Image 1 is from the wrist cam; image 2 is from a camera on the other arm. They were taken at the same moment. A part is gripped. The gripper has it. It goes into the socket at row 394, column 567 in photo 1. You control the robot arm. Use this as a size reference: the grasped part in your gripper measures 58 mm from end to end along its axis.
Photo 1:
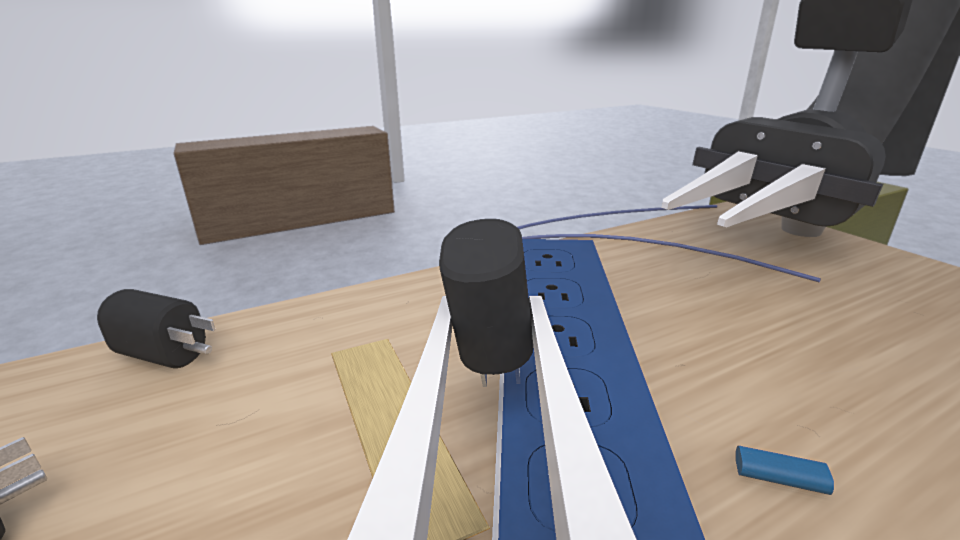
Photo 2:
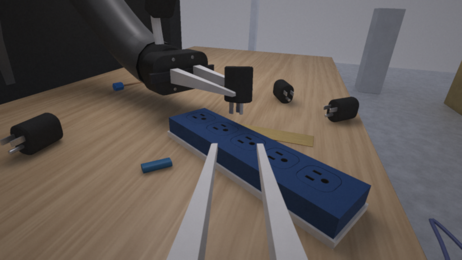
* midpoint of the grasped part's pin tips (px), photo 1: (501, 369)
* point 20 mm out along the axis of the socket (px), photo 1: (570, 353)
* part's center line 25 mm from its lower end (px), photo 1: (493, 321)
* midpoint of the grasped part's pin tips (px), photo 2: (237, 113)
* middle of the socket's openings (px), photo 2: (222, 128)
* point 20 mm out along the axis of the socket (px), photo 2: (222, 112)
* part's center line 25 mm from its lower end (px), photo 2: (238, 93)
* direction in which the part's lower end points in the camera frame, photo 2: [-0.02, 0.97, 0.24]
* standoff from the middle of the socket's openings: 12 mm
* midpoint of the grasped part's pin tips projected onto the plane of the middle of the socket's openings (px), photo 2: (237, 122)
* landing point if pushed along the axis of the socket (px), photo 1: (501, 394)

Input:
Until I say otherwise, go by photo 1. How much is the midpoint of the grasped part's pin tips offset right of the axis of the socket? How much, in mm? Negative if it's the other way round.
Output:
-26

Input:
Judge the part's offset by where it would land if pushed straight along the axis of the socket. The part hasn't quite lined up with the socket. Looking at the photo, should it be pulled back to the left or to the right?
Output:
It should be pulled back to the right.

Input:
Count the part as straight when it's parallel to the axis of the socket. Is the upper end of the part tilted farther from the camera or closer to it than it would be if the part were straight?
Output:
closer

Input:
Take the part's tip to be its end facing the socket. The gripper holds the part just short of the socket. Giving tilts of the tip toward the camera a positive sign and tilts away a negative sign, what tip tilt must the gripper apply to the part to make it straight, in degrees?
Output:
+10°

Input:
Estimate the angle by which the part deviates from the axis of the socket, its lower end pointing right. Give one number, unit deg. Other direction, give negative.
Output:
6

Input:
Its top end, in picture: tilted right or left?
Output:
left

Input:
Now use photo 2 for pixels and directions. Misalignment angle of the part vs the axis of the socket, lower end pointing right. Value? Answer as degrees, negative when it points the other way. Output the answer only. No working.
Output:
1

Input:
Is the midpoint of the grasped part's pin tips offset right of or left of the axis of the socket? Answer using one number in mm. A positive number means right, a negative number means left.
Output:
18
